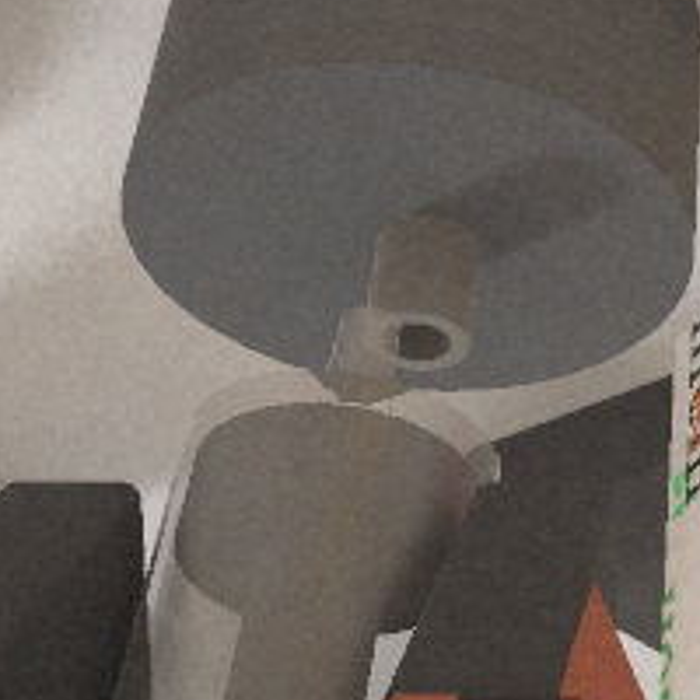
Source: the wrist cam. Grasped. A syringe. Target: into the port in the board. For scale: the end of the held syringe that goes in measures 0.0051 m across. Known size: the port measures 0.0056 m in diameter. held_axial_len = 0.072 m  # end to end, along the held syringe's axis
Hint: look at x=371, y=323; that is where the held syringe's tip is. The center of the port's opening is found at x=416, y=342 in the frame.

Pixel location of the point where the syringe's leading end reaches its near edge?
x=373, y=306

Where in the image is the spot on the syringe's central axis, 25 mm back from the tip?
x=306, y=647

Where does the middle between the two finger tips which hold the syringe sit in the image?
x=315, y=634

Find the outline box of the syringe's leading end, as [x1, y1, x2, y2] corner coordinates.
[342, 306, 400, 341]

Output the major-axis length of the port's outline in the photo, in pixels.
71 px

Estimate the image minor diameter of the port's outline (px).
37 px

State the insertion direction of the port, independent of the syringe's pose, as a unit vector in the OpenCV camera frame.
[0.00, -0.77, 0.63]

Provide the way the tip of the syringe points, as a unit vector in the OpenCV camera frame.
[0.01, -0.73, 0.69]

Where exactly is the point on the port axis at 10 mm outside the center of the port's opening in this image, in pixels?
x=400, y=453

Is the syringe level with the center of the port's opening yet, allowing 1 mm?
No

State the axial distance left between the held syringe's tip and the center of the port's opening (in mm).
8.9 mm

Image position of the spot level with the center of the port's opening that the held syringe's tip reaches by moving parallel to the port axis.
x=387, y=221

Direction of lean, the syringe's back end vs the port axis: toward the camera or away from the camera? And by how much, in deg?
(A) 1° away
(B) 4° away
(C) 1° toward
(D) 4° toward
D

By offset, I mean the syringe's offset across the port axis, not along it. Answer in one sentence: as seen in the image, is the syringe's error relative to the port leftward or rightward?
Its error is leftward.

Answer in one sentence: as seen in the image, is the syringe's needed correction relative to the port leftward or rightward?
Its needed correction is rightward.

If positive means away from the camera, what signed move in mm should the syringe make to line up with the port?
+16.0 mm

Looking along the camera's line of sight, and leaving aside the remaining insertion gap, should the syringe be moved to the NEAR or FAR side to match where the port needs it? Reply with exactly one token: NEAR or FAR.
FAR

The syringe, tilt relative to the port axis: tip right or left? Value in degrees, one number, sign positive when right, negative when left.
2

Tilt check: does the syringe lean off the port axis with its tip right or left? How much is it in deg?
Right, 2°

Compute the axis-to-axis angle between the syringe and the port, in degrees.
4°
